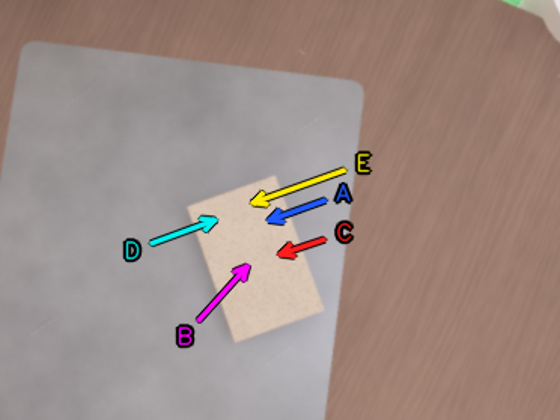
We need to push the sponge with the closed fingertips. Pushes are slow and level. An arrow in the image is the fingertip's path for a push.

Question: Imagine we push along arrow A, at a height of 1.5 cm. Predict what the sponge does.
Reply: It slides, and turns counterclockwise by about 15° (seen from above).
